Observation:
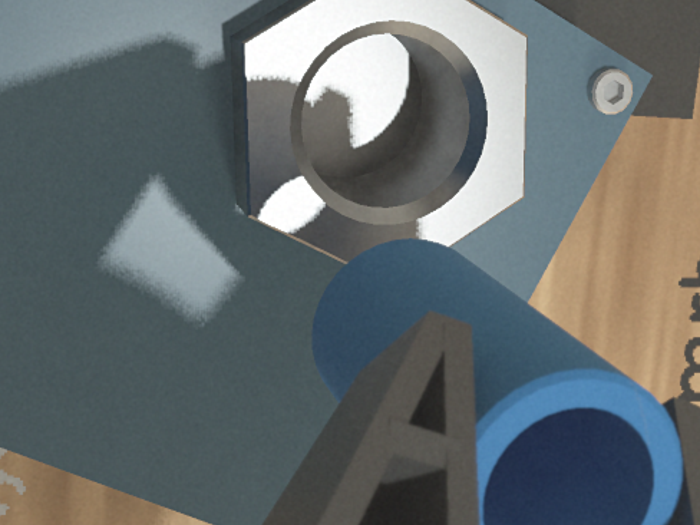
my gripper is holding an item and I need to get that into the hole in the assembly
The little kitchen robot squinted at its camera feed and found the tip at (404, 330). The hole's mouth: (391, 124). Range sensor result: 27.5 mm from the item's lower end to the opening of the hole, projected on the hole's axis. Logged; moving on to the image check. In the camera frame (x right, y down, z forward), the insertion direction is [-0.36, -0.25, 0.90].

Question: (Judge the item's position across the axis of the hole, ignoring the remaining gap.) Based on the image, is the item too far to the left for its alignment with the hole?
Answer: Yes
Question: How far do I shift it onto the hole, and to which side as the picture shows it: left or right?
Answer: 7.1 mm to the right
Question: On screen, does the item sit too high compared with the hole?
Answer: No
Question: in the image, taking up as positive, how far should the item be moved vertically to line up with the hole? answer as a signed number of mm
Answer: +19.9 mm
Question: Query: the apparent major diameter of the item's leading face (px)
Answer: 190 px
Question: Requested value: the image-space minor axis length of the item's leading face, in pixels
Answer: 171 px
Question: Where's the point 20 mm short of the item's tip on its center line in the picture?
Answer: (461, 387)
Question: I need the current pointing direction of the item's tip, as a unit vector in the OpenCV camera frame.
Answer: [-0.36, -0.25, 0.90]
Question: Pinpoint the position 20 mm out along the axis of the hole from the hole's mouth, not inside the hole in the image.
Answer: (439, 150)
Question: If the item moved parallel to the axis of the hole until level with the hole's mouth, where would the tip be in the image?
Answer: (344, 270)
